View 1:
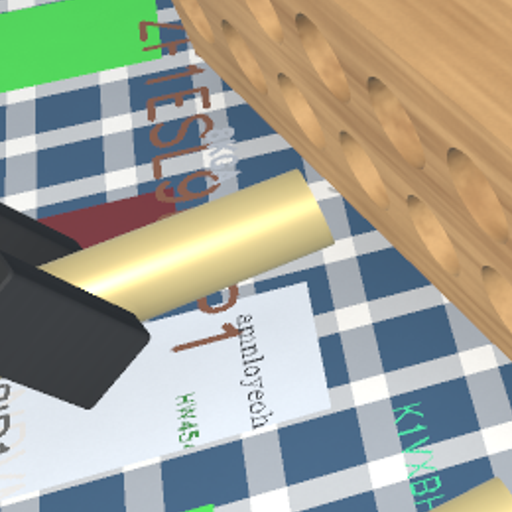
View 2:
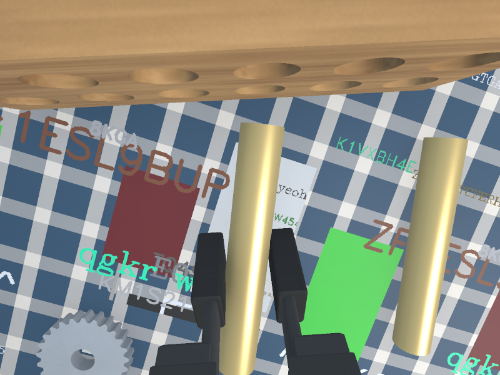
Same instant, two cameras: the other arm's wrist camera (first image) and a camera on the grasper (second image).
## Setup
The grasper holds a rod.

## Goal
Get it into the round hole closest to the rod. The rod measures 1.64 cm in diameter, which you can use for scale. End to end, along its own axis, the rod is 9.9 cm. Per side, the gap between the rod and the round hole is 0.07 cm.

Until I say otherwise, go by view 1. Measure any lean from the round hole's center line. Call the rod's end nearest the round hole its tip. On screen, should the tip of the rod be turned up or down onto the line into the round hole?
up

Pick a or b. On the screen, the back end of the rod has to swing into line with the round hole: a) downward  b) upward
a

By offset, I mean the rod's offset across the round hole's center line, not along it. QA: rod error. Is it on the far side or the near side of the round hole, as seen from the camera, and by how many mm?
Far side, 0.9 mm

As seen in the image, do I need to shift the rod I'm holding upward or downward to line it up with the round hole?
upward

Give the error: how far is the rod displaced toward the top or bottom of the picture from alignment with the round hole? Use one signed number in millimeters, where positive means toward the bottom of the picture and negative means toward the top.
+1.9 mm

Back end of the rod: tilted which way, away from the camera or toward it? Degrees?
Away from the camera, 7.7°
